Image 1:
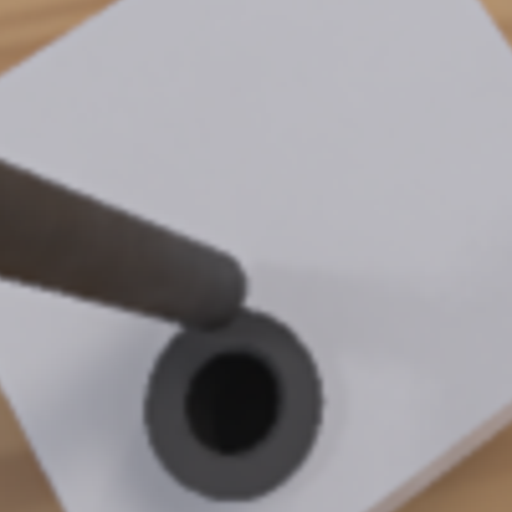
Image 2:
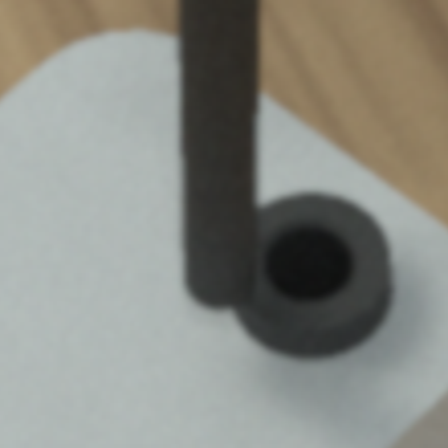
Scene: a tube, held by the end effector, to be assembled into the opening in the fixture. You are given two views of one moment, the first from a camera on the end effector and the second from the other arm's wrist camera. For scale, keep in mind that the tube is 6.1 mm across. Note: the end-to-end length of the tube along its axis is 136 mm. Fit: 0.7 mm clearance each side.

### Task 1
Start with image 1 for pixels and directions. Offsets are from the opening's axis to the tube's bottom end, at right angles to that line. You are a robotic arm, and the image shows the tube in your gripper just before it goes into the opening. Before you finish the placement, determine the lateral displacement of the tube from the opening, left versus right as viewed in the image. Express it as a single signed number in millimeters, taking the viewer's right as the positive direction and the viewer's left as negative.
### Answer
-2 mm
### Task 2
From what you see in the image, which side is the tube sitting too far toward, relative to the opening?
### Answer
The left
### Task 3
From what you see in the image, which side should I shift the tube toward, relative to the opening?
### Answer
The right
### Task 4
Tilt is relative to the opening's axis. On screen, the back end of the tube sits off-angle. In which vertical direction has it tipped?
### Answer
Down
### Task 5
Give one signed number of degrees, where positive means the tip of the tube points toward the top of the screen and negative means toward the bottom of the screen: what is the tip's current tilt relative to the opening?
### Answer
2
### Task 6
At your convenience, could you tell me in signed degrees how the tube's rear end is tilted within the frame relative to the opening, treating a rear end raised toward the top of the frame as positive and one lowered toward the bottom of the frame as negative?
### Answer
-2°
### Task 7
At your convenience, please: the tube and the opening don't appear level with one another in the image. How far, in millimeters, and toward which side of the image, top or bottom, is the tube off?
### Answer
Toward the top, 8 mm
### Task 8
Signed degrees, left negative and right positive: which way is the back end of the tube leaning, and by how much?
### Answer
-8°
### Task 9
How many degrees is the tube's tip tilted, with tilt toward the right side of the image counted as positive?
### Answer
8°
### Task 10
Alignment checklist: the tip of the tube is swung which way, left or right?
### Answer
right
